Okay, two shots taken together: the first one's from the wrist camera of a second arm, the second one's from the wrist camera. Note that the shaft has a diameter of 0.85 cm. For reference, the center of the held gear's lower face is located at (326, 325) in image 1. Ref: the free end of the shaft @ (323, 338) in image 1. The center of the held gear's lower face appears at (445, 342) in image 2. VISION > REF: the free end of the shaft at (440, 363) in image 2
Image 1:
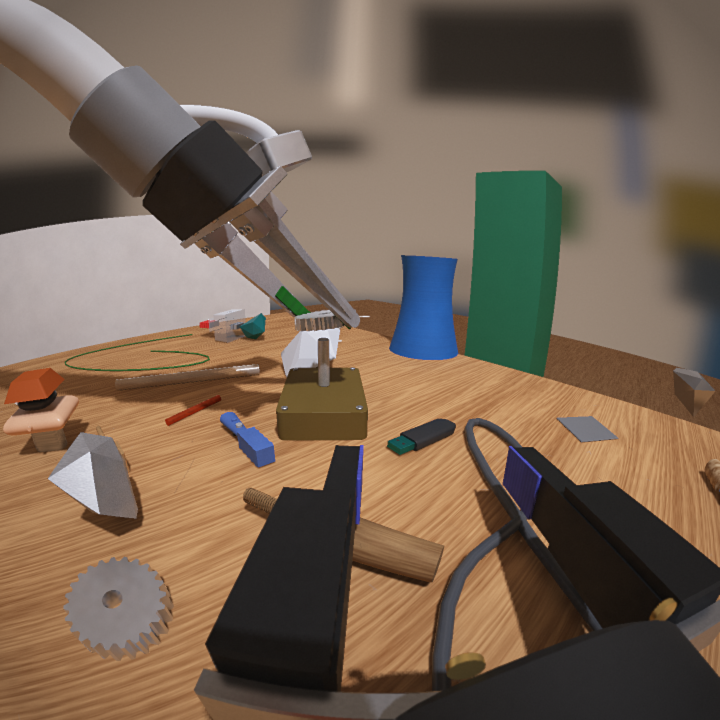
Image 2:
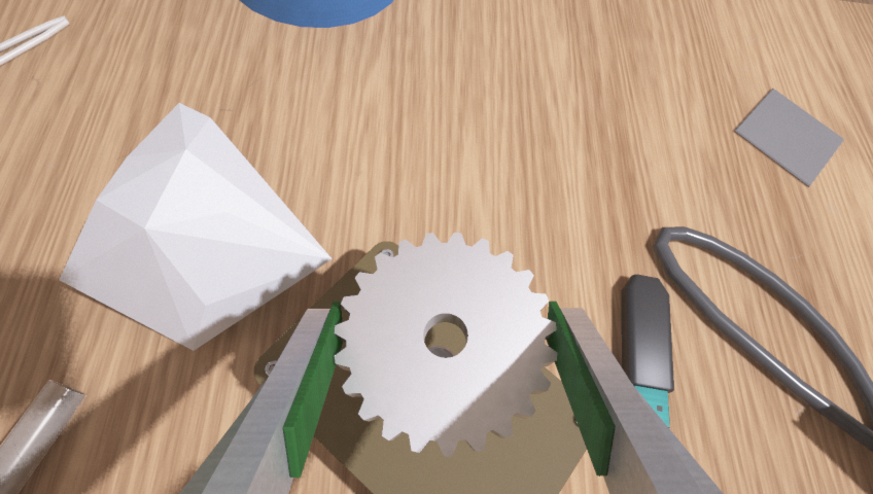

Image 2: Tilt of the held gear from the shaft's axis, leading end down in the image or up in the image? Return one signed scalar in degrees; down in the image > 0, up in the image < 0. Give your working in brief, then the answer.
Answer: Leading end at (445, 342)
10 mm back along its center line: (445, 333)
If it were straight, that would be at (451, 330)
The difference has a component of 3.1 px down in the image
At about 5.05 px/mm, that's 3.1 / 5.05 = 0.6 mm
Its top leans asin(0.6 / 10) = 3° that way, so its leading end points up in the image
=> -3
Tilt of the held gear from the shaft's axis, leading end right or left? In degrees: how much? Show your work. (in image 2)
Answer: Leading end at (445, 342)
10 mm back along its center line: (445, 333)
If it were straight, that would be at (451, 330)
The difference has a component of 6.1 px left
At about 5.1 px/mm, that's 6.1 / 5.1 = 1.2 mm
Its top leans asin(1.2 / 10) = 7° that way, so its leading end points right
=> right, 7 degrees
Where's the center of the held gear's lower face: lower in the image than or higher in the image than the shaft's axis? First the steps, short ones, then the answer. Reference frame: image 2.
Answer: Leading end at (445, 342), shaft at (440, 363)
Gap along the axis ≈ 9.5 mm
Pushed straight on, it lands at (439, 352)
Its miss has a component of 11.0 px up in the image
Scale that way ≈ 4.39 px/mm
Offset = 11.0 / 4.39 = 2.5 mm
=> higher
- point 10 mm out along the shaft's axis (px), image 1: (323, 324)
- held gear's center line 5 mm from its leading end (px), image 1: (325, 318)
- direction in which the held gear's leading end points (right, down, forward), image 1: [0.10, 0.96, 0.28]
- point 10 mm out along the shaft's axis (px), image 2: (446, 354)
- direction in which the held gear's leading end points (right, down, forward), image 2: [0.00, 0.36, 0.93]
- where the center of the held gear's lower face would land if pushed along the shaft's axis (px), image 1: (326, 338)
